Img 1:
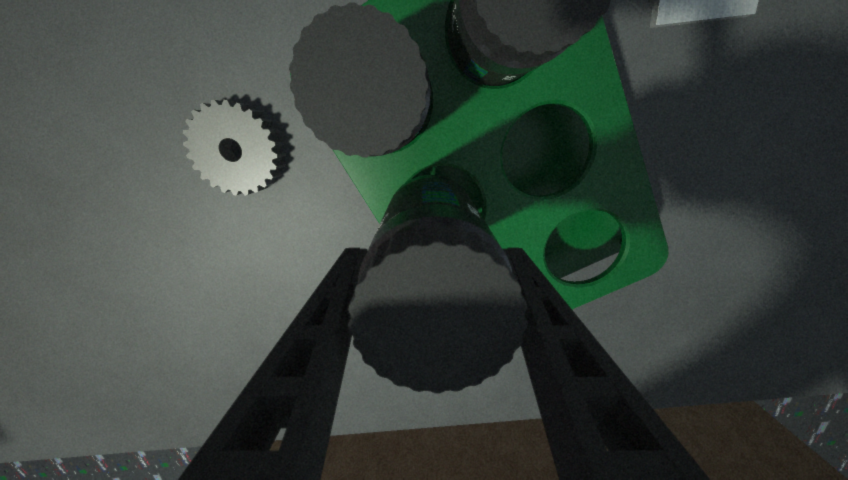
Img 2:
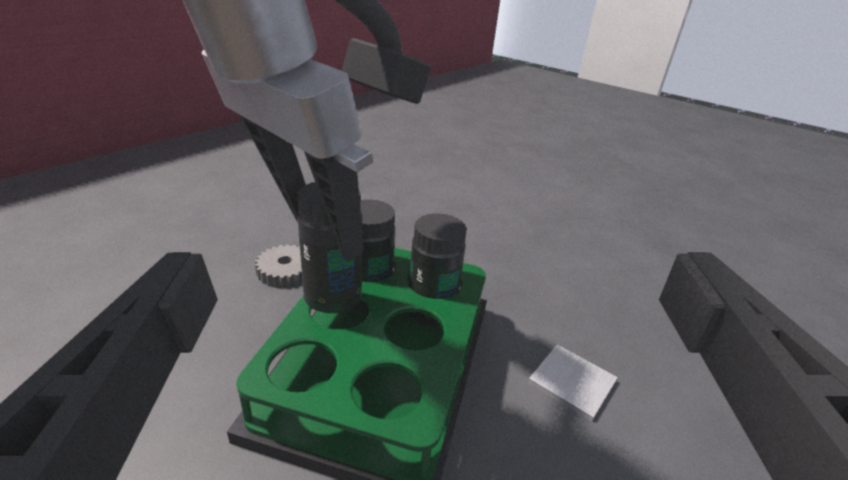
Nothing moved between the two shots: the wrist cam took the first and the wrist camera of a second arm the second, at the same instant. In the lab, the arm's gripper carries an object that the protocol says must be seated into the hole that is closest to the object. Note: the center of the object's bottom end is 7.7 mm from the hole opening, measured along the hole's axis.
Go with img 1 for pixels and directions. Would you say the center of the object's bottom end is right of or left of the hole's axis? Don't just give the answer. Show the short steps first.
Leading end at (430, 217), hole at (441, 209)
Gap along the axis ≈ 7.7 mm
Pushed straight in, it lands at (430, 212)
Its miss has a component of 11.9 px left
Scale that way ≈ 2.09 px/mm
Offset = 11.9 / 2.09 = 5.7 mm
Answer: left

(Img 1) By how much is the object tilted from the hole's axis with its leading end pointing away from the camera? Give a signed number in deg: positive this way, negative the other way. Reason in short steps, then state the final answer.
If it were straight, the object would be seen about 16° from end-on
It's seen about 16° from end-on
Its rear end leans 16 - 16 = 0°
Answer: 0
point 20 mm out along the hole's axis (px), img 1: (444, 221)
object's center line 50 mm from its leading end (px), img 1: (433, 264)
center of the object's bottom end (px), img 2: (333, 296)
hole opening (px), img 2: (340, 307)
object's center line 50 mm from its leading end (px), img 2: (330, 234)
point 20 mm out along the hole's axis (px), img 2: (339, 285)
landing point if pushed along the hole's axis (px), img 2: (333, 304)

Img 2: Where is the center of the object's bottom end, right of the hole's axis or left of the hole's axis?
left

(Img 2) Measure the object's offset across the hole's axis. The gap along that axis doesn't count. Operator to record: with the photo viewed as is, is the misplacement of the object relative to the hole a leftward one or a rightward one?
Leftward

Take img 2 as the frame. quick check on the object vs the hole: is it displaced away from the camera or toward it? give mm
away from the camera, 3.5 mm

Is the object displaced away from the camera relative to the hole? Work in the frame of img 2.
Yes
